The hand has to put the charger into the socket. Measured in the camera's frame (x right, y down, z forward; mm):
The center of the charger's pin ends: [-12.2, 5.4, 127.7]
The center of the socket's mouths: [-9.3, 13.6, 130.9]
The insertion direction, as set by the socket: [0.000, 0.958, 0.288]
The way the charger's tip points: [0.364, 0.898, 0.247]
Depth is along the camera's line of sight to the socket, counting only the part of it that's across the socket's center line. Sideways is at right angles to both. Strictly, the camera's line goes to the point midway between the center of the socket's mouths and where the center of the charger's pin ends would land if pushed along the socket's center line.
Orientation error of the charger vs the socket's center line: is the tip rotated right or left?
Right

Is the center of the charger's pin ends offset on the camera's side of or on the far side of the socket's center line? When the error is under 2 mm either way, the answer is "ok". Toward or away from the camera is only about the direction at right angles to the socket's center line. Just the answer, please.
ok

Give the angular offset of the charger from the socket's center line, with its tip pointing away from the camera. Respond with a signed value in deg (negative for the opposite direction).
-3

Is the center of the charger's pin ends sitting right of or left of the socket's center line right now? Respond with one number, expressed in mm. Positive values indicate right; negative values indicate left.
-3.0
